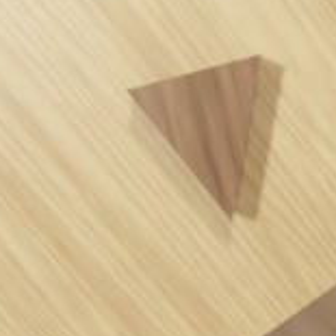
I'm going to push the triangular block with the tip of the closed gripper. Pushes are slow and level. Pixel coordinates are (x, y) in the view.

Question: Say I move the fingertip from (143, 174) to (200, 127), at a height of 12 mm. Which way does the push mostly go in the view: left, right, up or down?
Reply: right

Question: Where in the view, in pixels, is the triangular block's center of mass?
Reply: (207, 122)

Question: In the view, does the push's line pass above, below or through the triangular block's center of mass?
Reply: Through it

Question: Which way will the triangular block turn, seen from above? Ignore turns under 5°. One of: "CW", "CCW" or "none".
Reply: none
